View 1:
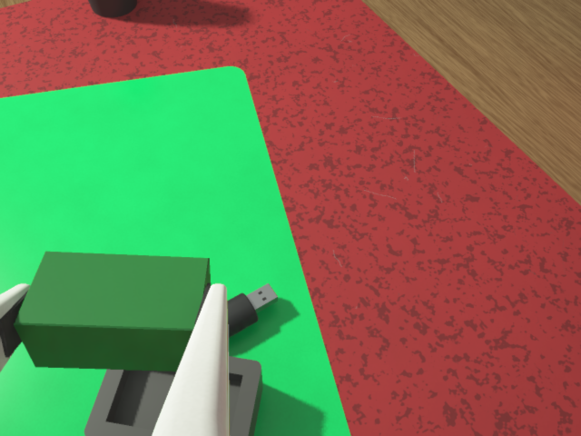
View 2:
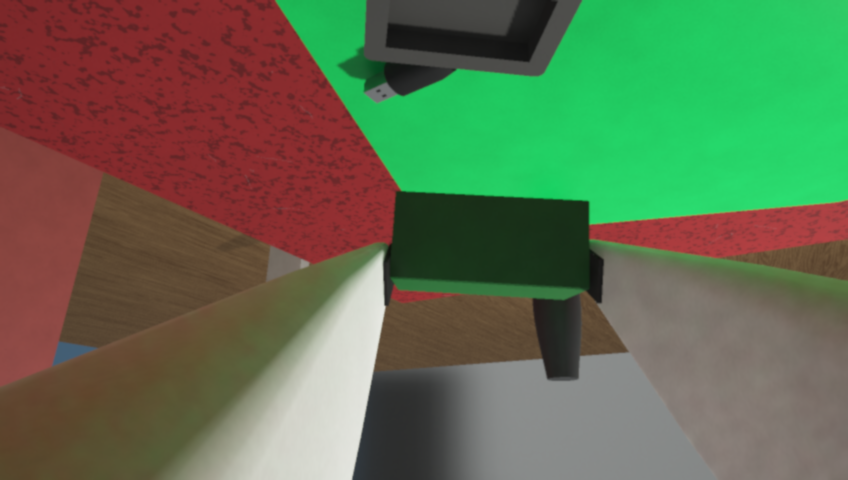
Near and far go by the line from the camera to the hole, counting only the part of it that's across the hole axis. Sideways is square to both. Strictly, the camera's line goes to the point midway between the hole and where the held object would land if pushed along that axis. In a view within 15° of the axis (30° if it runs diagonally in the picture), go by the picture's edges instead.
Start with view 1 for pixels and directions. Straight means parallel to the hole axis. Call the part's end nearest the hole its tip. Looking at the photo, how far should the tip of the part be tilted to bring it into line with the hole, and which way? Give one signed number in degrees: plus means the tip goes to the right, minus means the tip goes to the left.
8°
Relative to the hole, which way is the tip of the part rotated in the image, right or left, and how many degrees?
Left, 8 degrees
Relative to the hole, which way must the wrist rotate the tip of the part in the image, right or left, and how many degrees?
Right, 8 degrees
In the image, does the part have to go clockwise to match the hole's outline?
Yes.
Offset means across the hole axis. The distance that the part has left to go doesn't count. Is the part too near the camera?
No
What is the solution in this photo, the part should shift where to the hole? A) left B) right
B
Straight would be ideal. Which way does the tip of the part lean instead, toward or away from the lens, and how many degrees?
Toward the lens, 7°
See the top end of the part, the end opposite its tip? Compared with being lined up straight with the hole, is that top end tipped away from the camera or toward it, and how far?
Away from the camera, 7 degrees.
